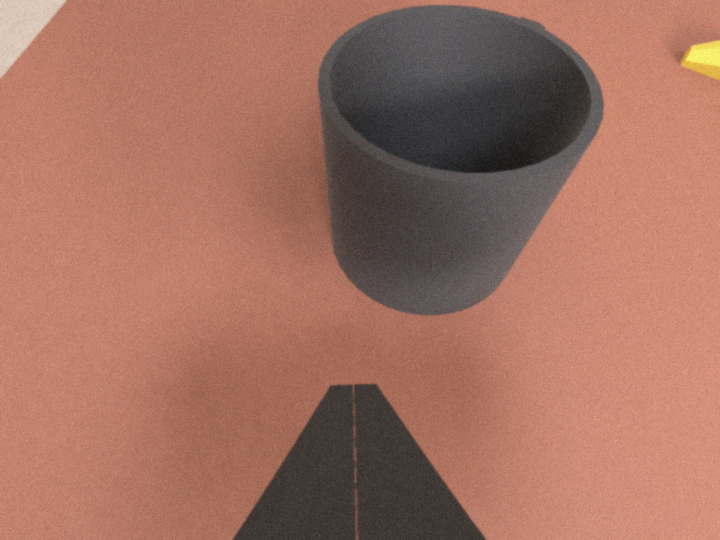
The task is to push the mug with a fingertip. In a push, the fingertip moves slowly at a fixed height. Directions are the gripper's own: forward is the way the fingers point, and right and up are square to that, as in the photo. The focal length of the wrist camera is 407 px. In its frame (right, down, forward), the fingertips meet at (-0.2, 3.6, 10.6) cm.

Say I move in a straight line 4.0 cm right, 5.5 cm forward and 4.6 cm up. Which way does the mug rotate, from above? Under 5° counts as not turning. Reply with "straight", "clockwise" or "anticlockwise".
anticlockwise

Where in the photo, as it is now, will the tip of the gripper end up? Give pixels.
(463, 194)

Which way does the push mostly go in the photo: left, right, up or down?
up

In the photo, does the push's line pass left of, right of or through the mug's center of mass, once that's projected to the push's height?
Right of it
